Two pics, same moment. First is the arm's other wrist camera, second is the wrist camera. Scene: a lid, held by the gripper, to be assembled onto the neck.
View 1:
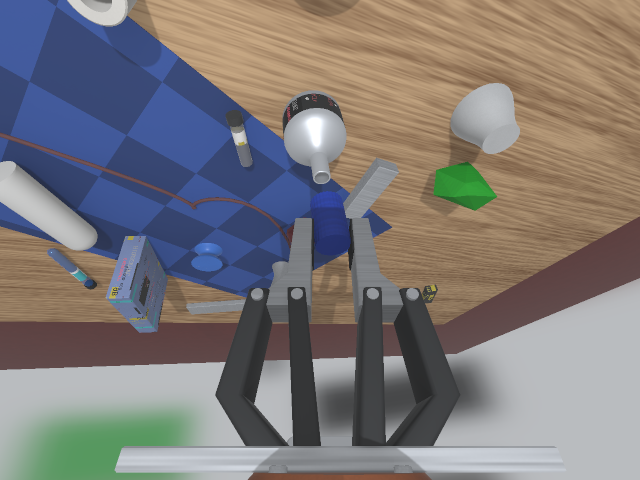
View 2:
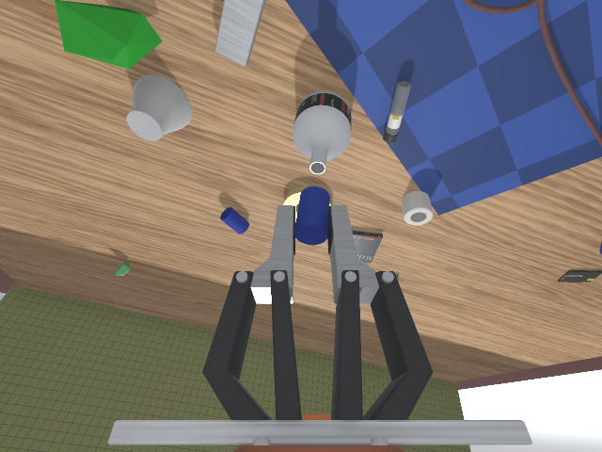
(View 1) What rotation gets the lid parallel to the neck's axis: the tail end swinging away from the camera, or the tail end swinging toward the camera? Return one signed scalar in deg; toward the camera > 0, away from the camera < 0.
-1
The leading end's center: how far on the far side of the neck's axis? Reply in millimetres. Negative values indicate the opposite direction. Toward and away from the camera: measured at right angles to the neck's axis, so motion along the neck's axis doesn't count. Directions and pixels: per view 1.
-3
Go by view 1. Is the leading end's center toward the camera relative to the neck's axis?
yes
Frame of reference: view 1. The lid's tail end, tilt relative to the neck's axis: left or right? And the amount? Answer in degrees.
0°
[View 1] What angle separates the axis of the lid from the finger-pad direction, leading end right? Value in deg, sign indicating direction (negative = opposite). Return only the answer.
-6
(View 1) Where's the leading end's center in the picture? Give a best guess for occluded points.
[326, 203]
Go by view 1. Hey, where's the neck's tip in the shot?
[321, 177]
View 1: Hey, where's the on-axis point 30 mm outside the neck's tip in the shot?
[328, 218]
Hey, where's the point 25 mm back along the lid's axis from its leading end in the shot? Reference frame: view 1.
[332, 241]
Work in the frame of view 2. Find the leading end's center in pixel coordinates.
[315, 197]
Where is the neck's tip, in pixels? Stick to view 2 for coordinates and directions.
[317, 168]
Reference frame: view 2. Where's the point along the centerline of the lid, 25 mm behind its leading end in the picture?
[311, 232]
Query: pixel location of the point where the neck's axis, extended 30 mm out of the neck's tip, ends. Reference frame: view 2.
[313, 204]
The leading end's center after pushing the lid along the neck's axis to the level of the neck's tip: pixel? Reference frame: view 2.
[318, 171]
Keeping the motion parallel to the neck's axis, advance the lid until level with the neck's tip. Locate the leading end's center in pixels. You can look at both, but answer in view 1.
[321, 174]
